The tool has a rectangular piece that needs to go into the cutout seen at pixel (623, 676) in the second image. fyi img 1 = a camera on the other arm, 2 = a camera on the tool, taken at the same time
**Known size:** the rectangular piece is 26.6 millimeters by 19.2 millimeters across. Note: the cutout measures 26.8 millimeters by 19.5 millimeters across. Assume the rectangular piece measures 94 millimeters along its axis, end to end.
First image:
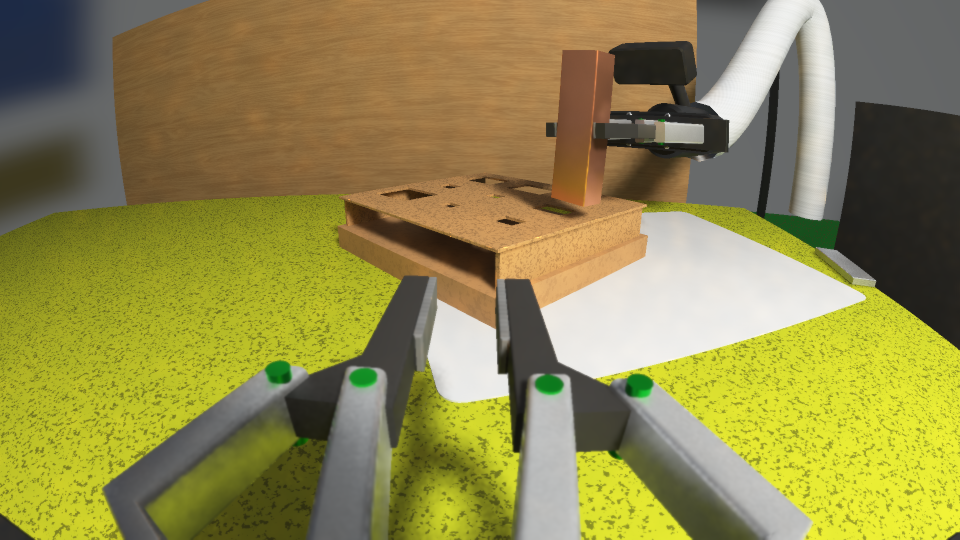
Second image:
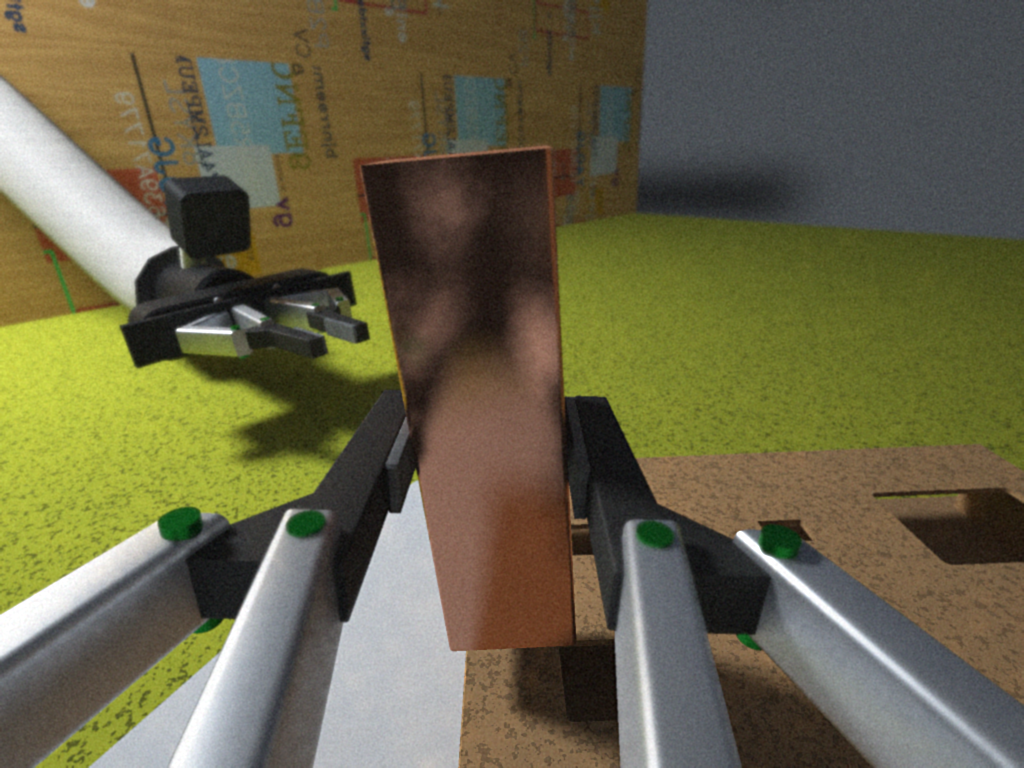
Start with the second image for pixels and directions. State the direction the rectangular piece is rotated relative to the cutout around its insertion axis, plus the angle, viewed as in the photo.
clockwise, 2°
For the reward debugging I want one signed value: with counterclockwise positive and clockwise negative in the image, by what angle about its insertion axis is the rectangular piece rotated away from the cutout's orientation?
-2°
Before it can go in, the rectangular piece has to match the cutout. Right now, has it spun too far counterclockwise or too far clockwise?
clockwise
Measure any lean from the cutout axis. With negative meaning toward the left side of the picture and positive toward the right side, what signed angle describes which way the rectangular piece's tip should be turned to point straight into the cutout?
-3°
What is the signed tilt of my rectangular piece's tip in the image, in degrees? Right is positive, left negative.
3°
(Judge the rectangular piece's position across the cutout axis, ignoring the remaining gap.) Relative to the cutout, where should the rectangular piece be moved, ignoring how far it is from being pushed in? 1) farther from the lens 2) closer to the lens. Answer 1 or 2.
2
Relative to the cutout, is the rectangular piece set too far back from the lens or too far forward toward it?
Too far back from the lens, 5.0 mm.
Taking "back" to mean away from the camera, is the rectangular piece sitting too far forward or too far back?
too far back
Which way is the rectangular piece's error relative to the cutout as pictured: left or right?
Left
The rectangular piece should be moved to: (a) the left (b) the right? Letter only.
b
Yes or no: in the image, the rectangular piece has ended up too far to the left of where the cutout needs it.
Yes
